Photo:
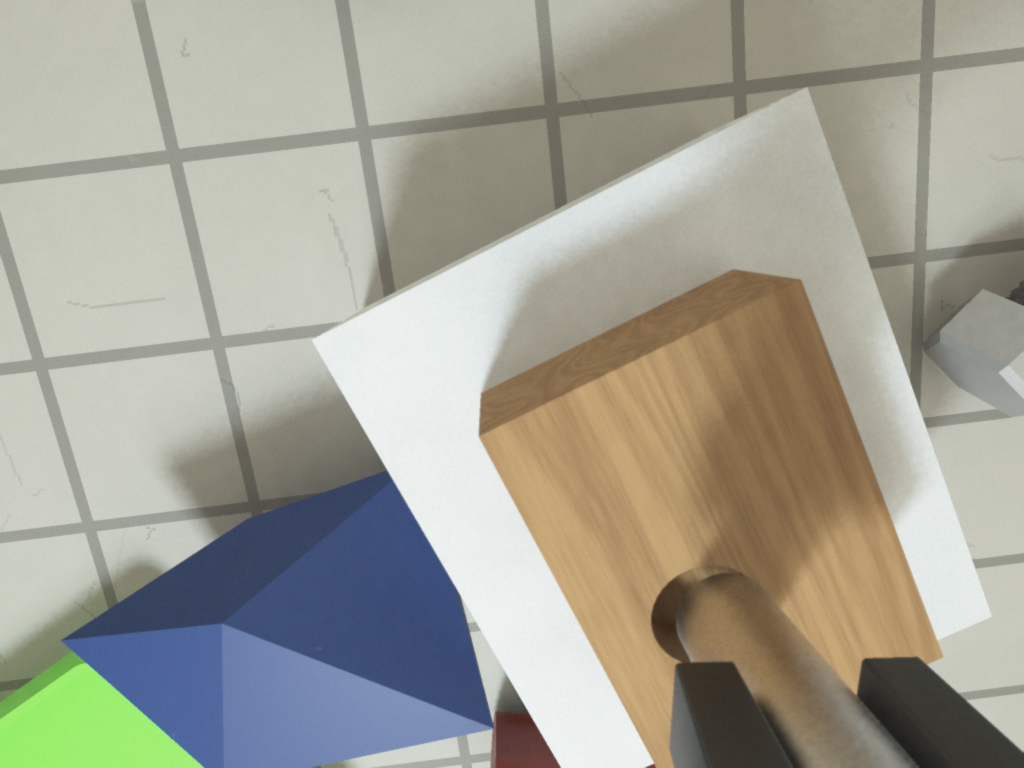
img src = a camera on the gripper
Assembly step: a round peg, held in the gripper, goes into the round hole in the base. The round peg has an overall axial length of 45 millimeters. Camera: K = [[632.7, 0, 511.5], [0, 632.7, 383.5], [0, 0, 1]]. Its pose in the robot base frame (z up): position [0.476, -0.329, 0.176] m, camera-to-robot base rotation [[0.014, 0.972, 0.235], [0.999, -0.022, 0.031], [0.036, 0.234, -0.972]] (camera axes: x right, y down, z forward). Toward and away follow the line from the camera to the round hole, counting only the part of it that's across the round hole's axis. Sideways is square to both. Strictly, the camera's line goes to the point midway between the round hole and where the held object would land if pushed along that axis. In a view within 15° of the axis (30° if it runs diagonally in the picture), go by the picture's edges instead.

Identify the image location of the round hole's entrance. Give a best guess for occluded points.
(707, 616)

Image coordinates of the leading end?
(724, 618)

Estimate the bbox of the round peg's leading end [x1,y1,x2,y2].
[676, 573, 772, 663]

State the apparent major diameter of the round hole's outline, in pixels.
114 px

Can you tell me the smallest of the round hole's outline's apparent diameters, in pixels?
98 px

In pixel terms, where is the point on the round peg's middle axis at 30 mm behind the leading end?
(811, 746)

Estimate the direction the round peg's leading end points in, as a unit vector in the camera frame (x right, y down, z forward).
[-0.03, -0.17, 0.98]

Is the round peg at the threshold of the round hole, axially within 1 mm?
Yes

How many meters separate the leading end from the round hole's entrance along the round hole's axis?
0.001 m

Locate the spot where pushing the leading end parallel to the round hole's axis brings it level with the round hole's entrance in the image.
(723, 616)

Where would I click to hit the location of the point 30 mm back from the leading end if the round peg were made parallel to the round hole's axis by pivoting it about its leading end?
(810, 760)

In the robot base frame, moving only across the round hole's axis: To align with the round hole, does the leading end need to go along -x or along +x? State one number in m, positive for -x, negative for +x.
0.000

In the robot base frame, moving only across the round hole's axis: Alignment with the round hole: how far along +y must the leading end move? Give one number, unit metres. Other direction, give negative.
-0.003

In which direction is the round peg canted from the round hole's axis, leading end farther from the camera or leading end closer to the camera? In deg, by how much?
Farther, 3°

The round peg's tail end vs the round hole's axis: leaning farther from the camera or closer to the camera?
Closer

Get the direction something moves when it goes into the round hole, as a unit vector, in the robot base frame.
[0.00, 0.00, -1.00]

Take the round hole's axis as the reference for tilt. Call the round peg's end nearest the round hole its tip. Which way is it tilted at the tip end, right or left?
left

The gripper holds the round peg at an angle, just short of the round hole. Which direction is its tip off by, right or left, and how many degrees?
Left, 2 degrees

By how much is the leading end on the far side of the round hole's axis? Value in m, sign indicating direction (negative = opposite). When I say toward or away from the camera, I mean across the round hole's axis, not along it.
+0.001

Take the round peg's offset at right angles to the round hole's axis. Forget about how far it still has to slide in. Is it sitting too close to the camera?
No

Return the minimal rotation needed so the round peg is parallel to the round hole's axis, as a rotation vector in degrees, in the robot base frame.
[0, 4, 0]

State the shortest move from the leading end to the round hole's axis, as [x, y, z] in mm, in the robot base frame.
[-0.1, -2.8, 0.0]
